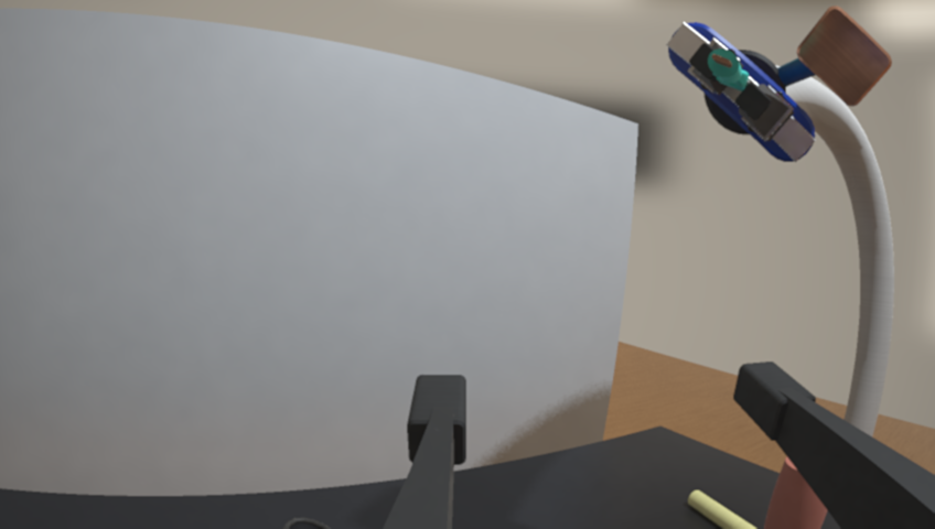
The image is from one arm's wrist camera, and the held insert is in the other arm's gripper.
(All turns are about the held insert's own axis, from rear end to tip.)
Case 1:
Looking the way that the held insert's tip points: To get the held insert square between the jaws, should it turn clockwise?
No

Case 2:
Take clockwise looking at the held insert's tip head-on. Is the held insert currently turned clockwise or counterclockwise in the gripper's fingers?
Counterclockwise
